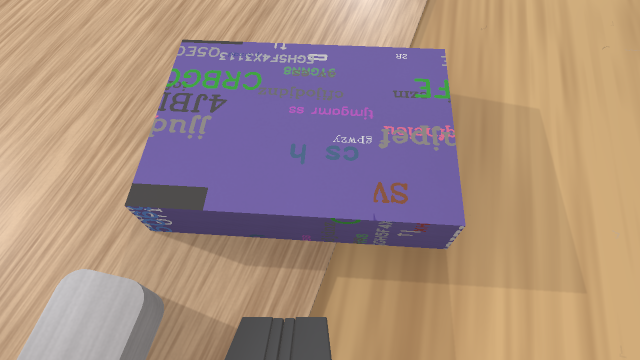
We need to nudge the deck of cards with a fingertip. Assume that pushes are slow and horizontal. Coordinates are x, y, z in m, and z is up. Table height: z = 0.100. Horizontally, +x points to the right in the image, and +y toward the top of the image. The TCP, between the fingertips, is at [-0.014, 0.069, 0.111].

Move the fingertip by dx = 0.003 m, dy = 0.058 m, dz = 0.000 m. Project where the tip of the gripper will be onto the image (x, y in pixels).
[302, 151]

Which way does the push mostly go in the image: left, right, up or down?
up

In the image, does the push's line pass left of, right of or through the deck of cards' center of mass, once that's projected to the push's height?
Through it

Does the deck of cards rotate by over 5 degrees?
No.

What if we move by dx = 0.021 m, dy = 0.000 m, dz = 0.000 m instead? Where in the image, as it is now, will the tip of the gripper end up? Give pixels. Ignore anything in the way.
[373, 354]
